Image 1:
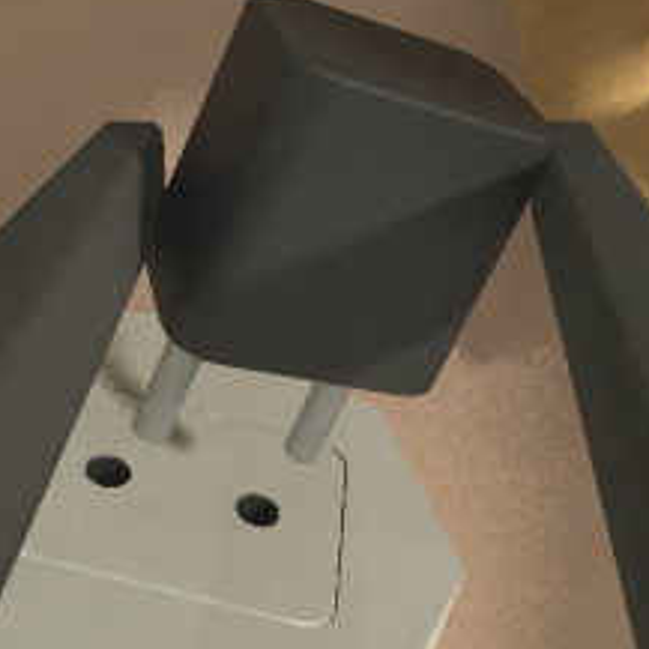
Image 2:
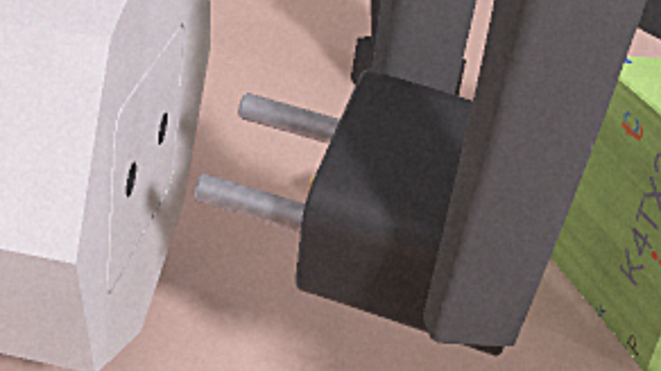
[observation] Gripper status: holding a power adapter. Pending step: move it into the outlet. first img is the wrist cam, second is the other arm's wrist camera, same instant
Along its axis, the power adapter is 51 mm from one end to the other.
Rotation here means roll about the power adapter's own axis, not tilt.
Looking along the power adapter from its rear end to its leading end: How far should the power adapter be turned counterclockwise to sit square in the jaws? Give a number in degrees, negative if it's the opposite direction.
-20

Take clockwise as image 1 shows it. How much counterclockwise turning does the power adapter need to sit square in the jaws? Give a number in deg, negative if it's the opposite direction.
-20

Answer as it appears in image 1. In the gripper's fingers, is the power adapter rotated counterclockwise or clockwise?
counterclockwise

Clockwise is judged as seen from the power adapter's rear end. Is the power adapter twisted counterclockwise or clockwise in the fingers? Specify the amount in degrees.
20° counterclockwise
